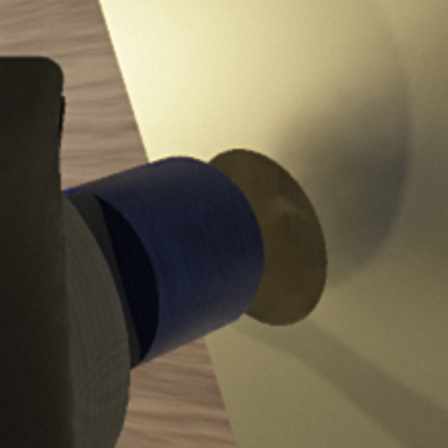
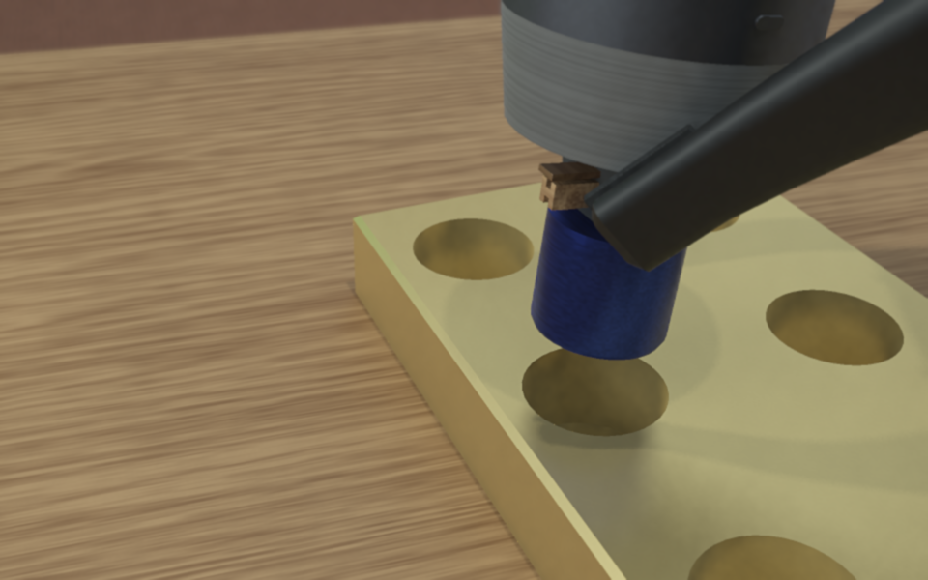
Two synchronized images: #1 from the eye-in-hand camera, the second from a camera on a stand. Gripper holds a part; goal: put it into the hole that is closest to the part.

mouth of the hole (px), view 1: (256, 238)
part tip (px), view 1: (197, 240)
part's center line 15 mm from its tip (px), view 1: (134, 265)
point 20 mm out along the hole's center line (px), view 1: (169, 276)
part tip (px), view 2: (597, 325)
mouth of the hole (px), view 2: (595, 388)
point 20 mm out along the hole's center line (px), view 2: (604, 309)
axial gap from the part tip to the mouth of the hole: 13.4 mm
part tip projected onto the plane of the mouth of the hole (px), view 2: (591, 377)
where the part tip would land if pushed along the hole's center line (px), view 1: (255, 215)
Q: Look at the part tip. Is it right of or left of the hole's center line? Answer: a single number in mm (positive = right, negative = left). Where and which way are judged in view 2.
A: -1.0
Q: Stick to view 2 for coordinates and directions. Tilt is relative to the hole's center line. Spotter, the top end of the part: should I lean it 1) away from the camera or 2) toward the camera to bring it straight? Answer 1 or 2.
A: 2
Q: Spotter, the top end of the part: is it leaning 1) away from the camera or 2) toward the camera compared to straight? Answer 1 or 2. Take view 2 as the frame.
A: 1
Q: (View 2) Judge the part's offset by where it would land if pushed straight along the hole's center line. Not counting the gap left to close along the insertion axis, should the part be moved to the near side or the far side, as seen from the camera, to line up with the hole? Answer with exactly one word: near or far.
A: near
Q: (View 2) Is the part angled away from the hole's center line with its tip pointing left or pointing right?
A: left
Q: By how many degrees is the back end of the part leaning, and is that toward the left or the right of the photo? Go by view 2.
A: 4°, toward the right.
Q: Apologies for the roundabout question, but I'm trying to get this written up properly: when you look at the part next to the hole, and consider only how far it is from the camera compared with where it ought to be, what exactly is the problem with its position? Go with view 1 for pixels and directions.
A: It's too close to the camera
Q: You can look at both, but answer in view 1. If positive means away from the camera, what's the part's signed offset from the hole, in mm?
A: -1.9 mm
